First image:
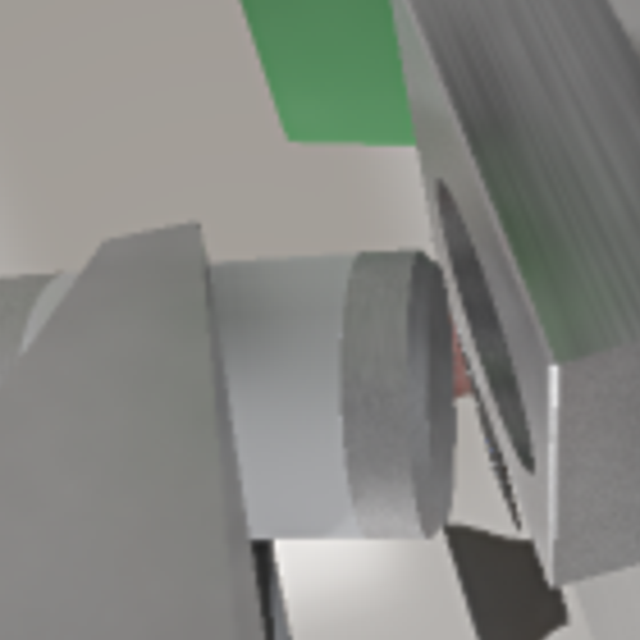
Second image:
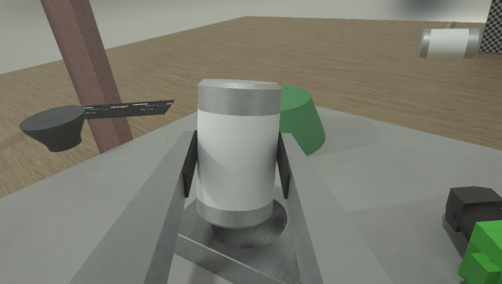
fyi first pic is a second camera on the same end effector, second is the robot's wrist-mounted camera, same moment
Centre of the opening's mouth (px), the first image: (482, 327)
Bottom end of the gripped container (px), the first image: (443, 394)
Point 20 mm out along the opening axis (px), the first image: (325, 376)
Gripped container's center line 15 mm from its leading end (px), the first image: (324, 397)
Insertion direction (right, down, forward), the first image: [0.95, -0.30, -0.14]
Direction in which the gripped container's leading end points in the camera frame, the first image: [0.96, -0.03, -0.29]
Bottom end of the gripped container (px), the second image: (234, 211)
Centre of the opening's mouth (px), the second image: (249, 218)
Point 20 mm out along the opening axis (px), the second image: (245, 186)
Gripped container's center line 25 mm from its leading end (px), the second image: (236, 161)
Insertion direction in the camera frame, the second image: [0.09, 0.87, 0.49]
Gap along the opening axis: 6.9 mm
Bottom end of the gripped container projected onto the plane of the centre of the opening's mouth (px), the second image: (236, 222)
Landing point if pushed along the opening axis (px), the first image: (497, 377)

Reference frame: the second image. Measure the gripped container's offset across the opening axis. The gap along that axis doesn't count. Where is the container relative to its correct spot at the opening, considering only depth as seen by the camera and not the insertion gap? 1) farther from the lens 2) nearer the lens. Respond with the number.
2

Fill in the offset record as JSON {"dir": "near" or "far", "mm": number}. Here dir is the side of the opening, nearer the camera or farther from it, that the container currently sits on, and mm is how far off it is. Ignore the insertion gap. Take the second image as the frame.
{"dir": "near", "mm": 1.1}

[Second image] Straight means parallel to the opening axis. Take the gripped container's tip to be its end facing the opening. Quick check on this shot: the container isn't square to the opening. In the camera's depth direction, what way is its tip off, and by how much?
Toward the camera, 15°

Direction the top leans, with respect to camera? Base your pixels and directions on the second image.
Away from the camera.

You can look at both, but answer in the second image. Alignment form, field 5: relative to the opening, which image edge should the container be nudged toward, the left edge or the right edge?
Right edge

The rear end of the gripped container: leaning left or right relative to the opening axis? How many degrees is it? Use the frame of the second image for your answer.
10° right

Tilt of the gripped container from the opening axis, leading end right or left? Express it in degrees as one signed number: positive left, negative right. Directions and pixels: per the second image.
10

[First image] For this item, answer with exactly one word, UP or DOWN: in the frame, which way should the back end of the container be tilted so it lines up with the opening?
DOWN

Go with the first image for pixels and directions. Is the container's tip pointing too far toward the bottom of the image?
Yes

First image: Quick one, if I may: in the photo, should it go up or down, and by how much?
Up, 6.4 mm

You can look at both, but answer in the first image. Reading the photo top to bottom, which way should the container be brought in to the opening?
Toward the top

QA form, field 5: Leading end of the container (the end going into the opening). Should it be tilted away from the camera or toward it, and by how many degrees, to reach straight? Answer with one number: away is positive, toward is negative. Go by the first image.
9°

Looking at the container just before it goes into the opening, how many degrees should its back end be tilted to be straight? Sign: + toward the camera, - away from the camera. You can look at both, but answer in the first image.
+9°
